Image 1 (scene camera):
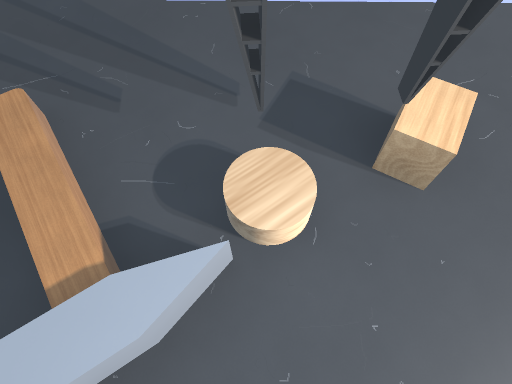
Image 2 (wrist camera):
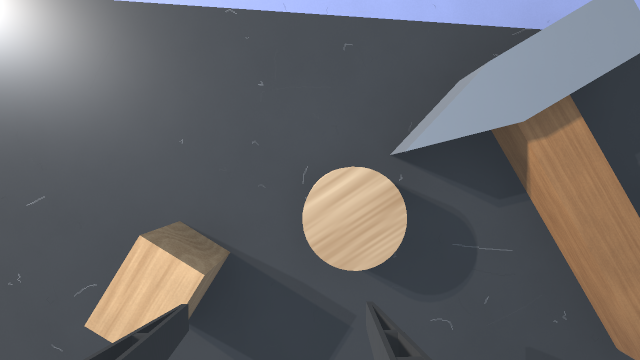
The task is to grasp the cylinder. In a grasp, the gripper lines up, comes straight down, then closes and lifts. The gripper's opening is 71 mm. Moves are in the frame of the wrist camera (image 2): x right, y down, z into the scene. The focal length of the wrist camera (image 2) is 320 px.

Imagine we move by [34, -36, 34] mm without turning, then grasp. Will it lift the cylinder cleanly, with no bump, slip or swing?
Yes

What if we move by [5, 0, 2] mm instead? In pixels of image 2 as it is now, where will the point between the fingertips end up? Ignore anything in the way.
[289, 313]

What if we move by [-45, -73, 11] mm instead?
[177, 137]

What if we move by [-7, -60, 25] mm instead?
[268, 167]
